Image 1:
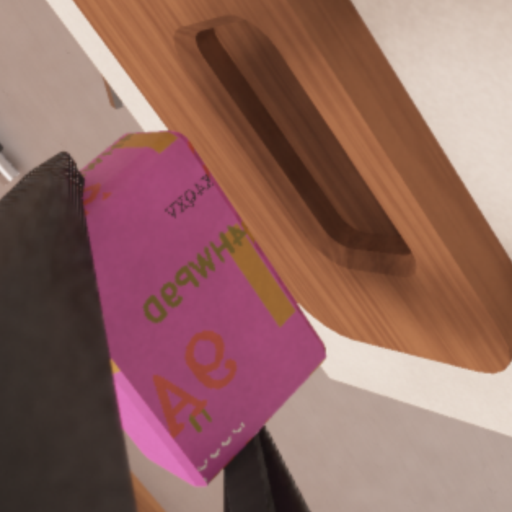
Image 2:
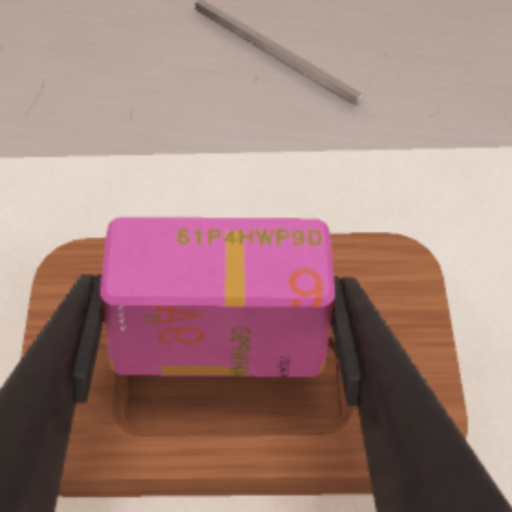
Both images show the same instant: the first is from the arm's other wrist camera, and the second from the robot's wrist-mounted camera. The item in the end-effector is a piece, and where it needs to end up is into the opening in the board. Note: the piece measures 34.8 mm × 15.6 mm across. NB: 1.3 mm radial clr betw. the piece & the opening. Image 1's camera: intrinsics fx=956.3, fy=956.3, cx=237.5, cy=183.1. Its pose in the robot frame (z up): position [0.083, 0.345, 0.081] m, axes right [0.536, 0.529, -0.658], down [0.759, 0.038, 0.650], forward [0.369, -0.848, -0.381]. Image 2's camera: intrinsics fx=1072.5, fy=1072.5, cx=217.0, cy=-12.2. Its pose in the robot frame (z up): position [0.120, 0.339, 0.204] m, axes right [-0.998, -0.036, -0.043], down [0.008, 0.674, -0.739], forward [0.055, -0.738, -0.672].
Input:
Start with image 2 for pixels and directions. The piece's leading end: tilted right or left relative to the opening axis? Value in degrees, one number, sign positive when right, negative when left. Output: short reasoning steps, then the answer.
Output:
Leading end at [217, 334]
20 mm back along its center line: [217, 266]
If it were straight, that would be at [211, 266]
The difference has a component of 6.2 px right
At about 6.52 px/mm, that's 6.2 / 6.52 = 1.0 mm
Its tail end leans asin(1.0 / 20) = 3° that way, so its leading end points left
=> -3
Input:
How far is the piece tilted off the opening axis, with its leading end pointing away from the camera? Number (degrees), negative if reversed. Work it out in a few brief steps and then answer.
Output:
If it were straight, the piece would be seen about 30° from end-on
It's seen about 30° from end-on
Its tail end leans 30 - 30 = 0°
=> 0
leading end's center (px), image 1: [229, 242]
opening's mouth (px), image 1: [293, 154]
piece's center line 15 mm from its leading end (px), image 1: [140, 325]
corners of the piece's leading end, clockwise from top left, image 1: [130, 135], [183, 131], [329, 351], [267, 334]
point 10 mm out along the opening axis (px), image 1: [242, 206]
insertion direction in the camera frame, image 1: [0.66, -0.65, 0.38]
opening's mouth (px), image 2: [232, 373]
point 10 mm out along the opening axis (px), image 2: [230, 344]
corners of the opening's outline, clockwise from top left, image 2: [129, 328], [335, 324], [343, 423], [122, 425]
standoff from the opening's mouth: 14.5 mm
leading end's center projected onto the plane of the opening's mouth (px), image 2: [220, 377]
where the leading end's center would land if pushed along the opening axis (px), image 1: [304, 166]
